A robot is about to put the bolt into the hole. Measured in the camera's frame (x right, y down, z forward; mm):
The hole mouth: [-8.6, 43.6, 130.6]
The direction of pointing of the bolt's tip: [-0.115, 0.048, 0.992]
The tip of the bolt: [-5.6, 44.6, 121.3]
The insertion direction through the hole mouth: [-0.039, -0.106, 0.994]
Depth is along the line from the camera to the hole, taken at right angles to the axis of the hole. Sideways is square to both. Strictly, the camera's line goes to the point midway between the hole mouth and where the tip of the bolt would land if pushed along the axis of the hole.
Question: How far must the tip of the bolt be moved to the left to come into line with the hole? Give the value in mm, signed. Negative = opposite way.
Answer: 2.6

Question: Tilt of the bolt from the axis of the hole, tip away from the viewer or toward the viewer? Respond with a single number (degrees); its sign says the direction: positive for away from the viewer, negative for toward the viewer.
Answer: 9.0

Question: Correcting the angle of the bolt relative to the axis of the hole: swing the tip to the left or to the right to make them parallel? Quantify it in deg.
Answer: right, 4.0°
